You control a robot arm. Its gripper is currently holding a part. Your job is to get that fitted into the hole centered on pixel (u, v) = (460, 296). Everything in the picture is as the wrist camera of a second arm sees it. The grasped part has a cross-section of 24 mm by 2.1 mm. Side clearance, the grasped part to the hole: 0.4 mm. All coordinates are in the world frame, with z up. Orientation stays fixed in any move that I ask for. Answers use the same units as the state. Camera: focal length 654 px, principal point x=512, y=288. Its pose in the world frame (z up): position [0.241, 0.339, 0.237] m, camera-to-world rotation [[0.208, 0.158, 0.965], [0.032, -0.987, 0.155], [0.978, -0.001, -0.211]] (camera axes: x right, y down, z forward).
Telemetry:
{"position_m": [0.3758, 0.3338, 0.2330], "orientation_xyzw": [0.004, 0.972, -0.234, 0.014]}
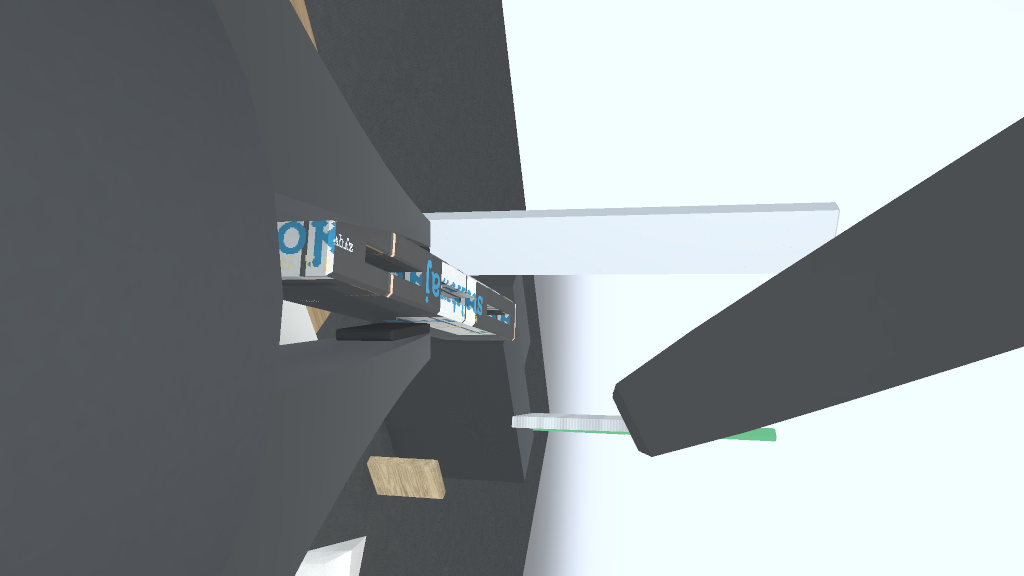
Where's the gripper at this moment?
[0.3758, 0.3338, 0.2330]

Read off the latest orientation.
[0.004, 0.972, -0.234, 0.014]

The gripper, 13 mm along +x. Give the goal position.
[0.3888, 0.3338, 0.2330]

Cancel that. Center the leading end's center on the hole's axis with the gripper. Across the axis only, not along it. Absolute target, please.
[0.3831, 0.3607, 0.2330]
